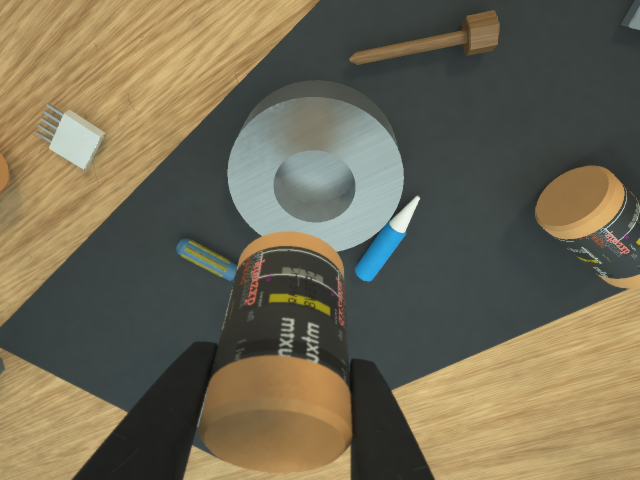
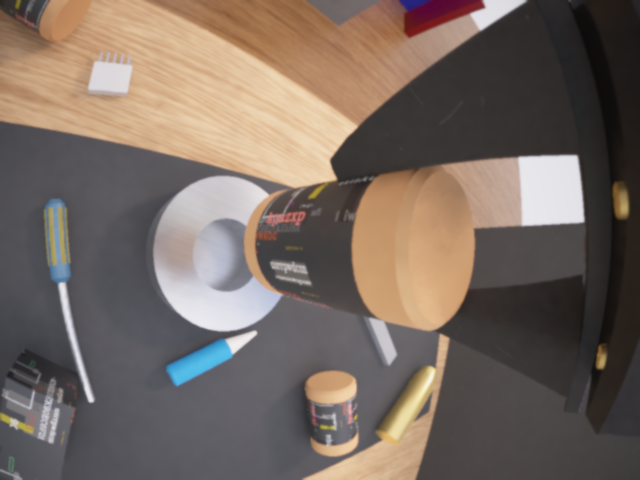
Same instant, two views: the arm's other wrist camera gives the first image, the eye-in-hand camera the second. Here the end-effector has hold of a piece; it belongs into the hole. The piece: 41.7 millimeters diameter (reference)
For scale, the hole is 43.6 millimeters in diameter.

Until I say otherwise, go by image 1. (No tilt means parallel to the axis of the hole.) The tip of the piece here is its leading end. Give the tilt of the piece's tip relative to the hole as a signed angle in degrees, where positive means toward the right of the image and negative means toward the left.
-2°
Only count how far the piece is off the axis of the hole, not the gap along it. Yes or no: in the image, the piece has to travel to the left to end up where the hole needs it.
No
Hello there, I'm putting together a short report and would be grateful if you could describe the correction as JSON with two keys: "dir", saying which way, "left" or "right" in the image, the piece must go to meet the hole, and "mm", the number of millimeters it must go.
{"dir": "right", "mm": 6.0}
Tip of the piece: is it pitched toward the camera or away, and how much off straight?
Toward, 3°
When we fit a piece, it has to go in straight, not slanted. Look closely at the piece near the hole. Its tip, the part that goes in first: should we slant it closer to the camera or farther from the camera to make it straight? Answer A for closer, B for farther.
B
